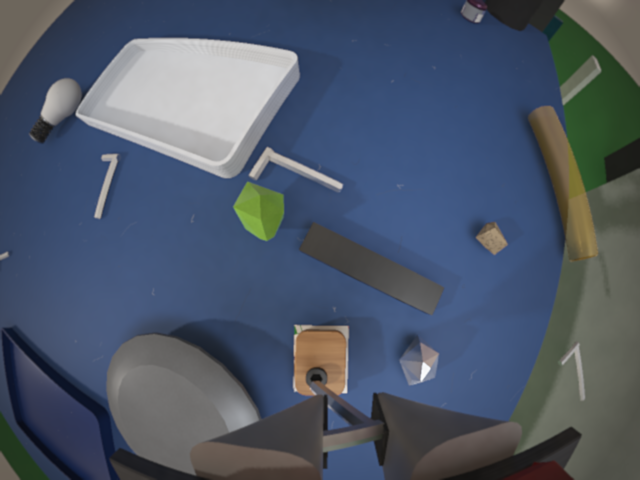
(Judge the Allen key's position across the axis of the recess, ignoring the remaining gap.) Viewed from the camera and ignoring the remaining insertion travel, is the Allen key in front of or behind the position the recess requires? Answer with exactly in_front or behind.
behind
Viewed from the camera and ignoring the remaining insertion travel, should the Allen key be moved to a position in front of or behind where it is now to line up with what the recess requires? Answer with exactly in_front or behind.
in_front
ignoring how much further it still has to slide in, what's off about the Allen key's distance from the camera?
it's too far
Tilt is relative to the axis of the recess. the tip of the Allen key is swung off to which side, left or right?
left
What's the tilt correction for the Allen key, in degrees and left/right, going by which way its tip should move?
21° right
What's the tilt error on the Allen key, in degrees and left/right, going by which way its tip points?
21° left
